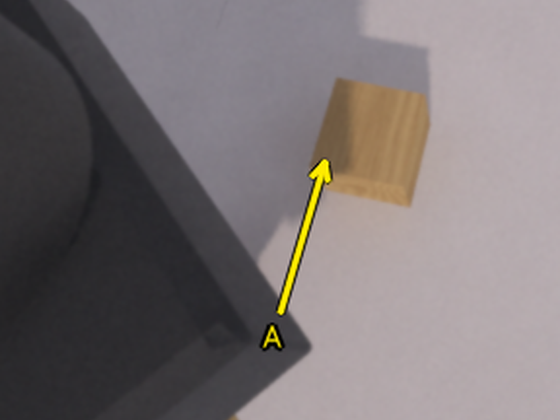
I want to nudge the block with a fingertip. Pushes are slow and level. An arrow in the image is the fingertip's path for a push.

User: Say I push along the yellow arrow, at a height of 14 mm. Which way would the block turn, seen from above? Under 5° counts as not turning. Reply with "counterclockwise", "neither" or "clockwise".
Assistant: clockwise
